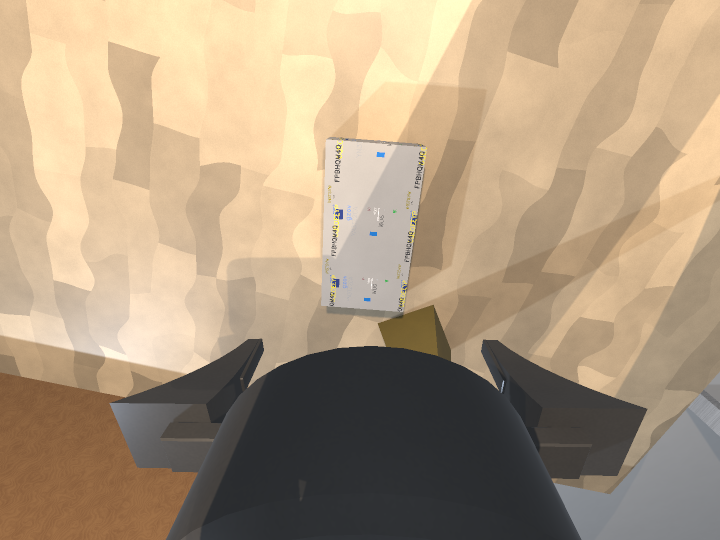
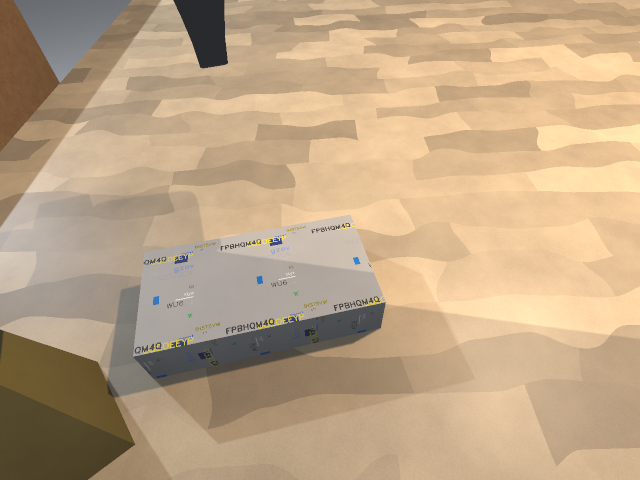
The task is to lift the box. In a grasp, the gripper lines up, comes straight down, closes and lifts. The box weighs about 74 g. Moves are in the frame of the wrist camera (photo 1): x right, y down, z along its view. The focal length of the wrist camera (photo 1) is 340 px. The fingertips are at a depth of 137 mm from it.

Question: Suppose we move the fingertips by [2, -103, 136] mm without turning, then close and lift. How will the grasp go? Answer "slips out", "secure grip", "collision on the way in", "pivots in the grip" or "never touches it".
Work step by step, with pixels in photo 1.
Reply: Open fingertips: [313, 179] and [422, 178]
Their height above the table: 8 mm
Way in: clear.
The fingers overlap it by 22 mm from their tips.
Width at the pads: 72 mm
Once gripped, the pads press on it head-on.
Weight: about 74 g
Center of mass: [368, 229], 40 mm horizontally from the middle of where it's gripped
The pads can hold that.
Answer: secure grip
